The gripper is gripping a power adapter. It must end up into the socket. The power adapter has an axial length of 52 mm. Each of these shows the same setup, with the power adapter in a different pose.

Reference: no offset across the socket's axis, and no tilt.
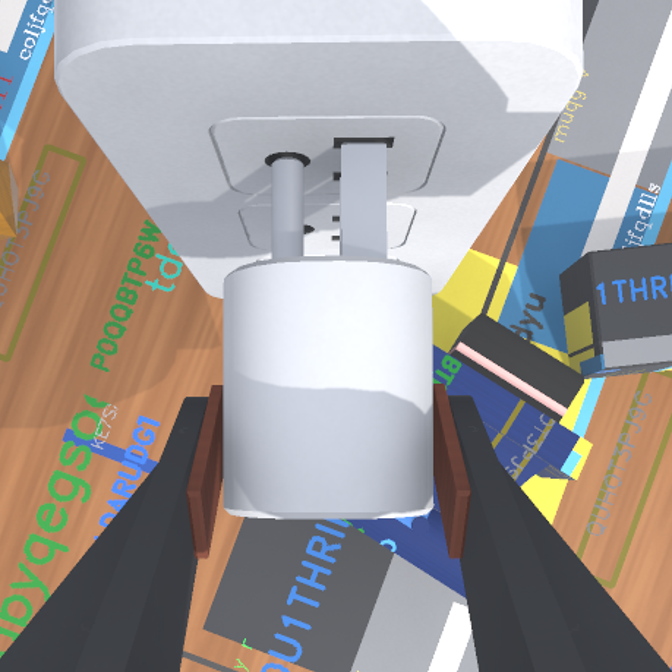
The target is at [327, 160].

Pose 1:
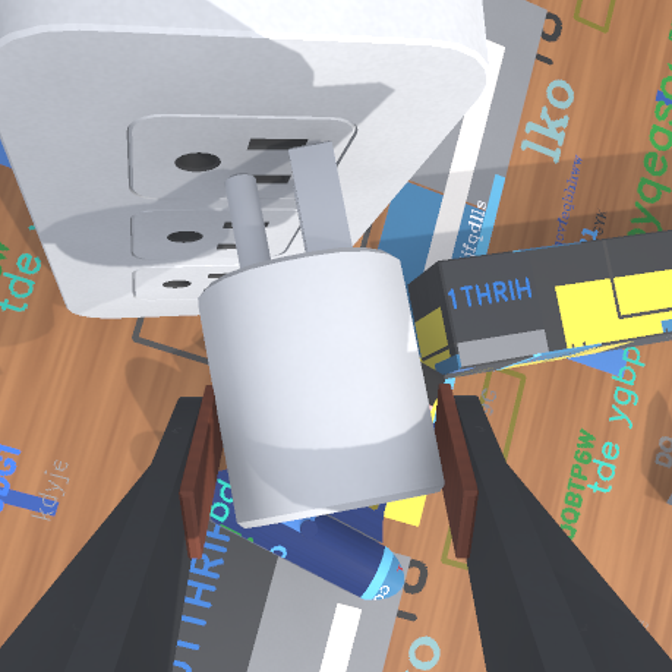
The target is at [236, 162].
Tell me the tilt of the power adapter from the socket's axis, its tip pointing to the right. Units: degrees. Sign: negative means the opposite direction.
-5
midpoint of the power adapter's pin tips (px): [277, 171]
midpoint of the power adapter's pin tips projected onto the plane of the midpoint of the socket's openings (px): [276, 159]
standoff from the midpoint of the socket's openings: 1.8 mm

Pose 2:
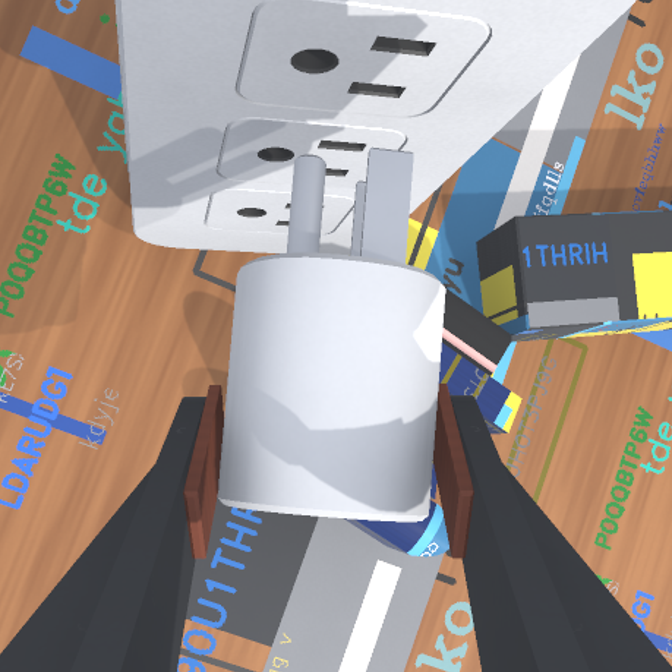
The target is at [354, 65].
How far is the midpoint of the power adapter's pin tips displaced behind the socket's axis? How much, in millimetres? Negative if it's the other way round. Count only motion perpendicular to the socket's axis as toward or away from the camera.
5.3
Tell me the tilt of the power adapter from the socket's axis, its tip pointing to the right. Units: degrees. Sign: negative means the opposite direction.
5
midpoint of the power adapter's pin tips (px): [349, 164]
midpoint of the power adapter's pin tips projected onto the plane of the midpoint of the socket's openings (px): [349, 83]
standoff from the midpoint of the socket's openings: 12.2 mm

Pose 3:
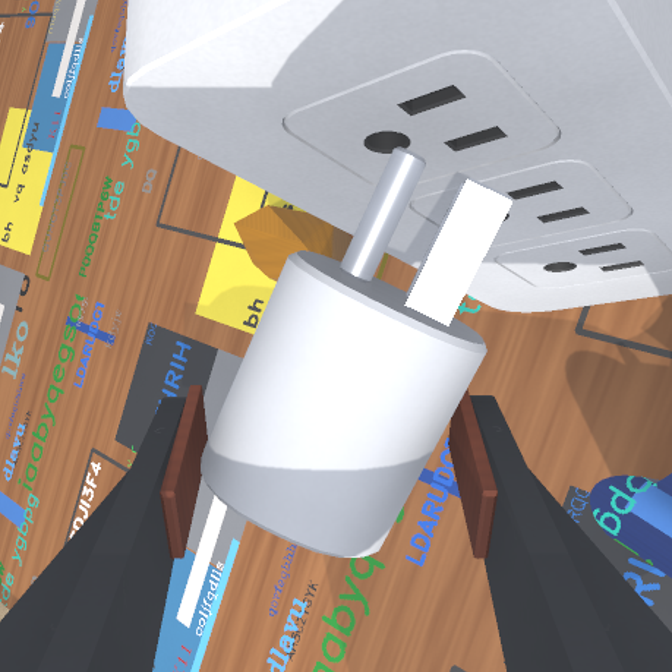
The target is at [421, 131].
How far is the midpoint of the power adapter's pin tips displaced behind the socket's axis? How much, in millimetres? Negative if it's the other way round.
-5.5
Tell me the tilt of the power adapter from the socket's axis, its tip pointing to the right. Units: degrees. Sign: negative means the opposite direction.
26
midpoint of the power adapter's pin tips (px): [451, 172]
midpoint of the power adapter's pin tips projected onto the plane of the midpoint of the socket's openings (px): [452, 109]
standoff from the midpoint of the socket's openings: 8.7 mm

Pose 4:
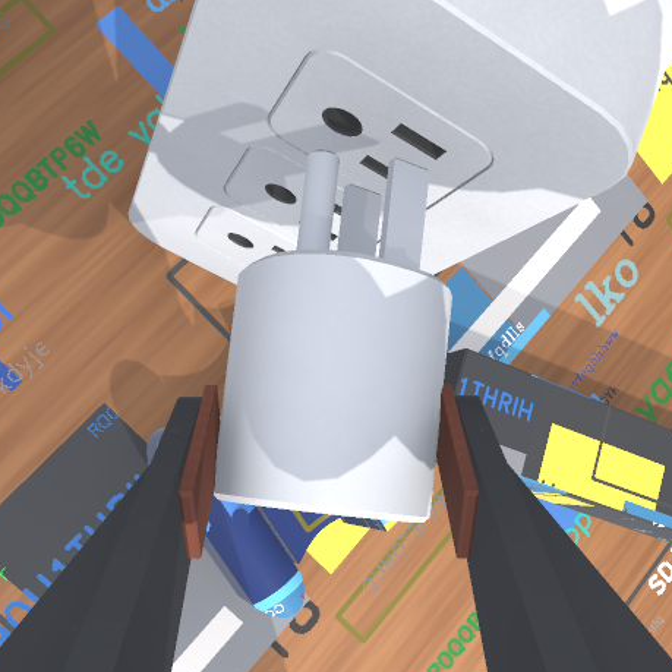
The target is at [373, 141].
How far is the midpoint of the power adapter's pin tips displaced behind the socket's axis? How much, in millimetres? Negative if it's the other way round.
-5.4
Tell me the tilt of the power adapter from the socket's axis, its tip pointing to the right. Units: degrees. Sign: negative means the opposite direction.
-16
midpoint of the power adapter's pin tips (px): [357, 167]
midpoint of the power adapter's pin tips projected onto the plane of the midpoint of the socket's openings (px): [376, 121]
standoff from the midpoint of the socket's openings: 8.1 mm

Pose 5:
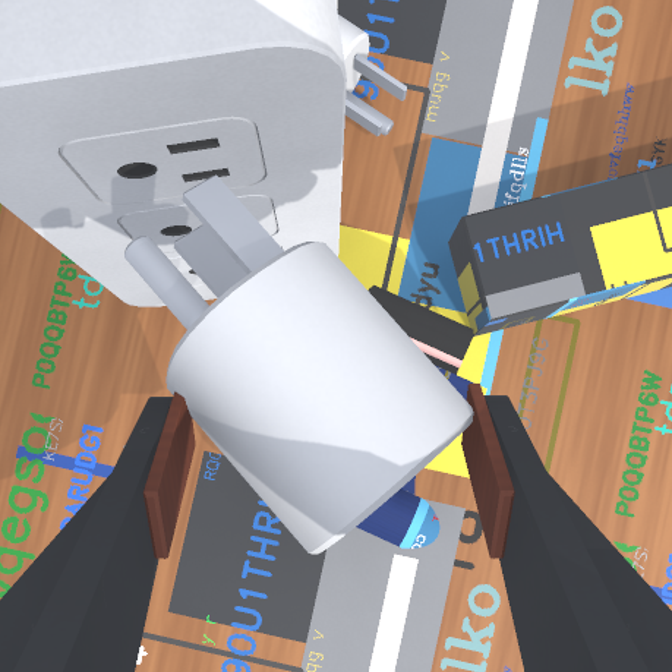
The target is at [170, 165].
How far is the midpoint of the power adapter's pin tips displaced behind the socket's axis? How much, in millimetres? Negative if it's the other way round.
-16.6
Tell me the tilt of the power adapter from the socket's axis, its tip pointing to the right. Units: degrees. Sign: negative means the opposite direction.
-32
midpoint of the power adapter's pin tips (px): [166, 226]
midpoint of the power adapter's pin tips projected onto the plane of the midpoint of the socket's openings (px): [151, 122]
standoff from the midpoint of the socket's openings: 16.2 mm

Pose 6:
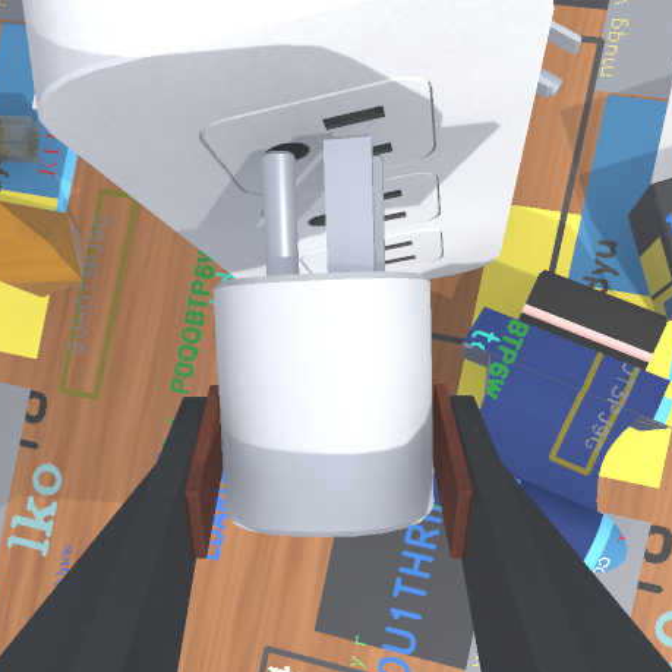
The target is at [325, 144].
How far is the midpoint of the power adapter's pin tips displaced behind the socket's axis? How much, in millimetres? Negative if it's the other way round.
-5.5
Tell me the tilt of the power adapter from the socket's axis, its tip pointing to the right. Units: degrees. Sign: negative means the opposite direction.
7
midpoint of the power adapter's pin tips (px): [318, 150]
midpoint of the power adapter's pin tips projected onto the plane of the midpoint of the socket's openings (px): [315, 129]
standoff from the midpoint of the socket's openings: 3.0 mm

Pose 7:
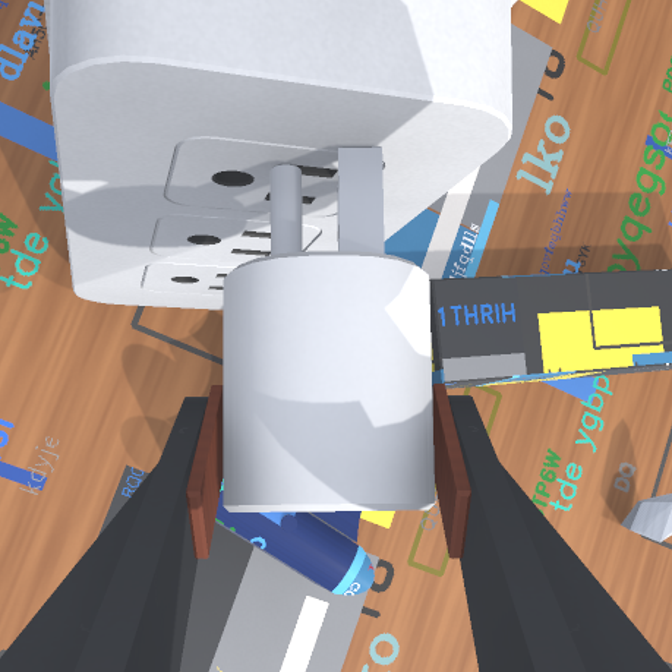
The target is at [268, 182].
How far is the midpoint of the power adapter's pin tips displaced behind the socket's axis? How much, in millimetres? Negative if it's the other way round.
-8.4
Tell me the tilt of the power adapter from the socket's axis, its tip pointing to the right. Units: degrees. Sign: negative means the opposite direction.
0
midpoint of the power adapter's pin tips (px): [324, 167]
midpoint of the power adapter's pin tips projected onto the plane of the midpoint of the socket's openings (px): [324, 162]
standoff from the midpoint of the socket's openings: 0.9 mm
